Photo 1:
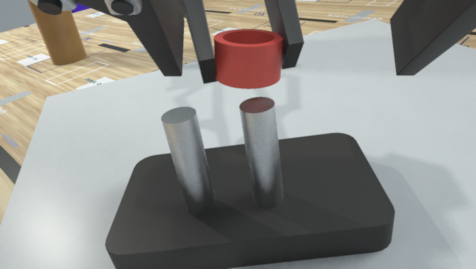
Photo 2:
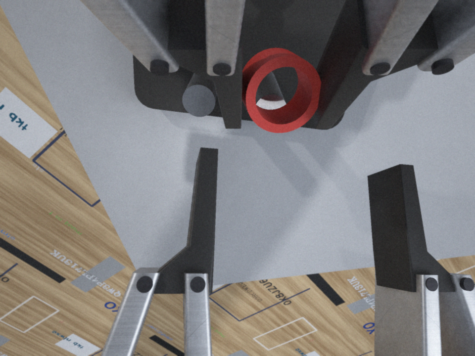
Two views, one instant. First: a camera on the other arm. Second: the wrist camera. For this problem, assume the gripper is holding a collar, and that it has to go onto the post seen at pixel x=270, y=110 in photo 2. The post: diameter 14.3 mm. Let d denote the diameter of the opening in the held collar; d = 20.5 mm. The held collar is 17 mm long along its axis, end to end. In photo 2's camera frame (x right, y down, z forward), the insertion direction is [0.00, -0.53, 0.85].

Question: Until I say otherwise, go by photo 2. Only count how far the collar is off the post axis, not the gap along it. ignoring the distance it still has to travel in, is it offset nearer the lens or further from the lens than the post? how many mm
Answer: nearer the lens, 12.6 mm

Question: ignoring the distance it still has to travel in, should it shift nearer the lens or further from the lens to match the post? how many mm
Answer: further from the lens, 12.6 mm
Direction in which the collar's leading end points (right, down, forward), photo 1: [-0.01, 0.87, 0.49]
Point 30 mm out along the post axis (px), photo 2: [278, 139]
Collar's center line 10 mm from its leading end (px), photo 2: [279, 91]
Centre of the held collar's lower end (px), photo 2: [273, 84]

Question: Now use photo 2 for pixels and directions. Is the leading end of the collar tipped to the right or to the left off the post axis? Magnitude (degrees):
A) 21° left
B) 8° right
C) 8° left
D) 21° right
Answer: C
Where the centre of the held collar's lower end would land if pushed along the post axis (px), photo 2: [271, 80]
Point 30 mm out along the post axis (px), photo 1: [247, 29]
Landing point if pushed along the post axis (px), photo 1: [249, 91]
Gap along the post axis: 7.0 mm
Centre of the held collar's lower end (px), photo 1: [247, 76]
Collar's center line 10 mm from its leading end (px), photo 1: [248, 53]
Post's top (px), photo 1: [256, 104]

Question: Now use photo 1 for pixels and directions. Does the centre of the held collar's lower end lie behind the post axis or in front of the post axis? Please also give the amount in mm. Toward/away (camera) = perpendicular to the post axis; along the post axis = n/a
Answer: 13.0 mm behind

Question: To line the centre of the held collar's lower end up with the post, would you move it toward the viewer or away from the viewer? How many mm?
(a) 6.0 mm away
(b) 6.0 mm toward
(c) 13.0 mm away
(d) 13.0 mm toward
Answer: d

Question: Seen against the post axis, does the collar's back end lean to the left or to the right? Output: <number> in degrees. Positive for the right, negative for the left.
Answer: 8
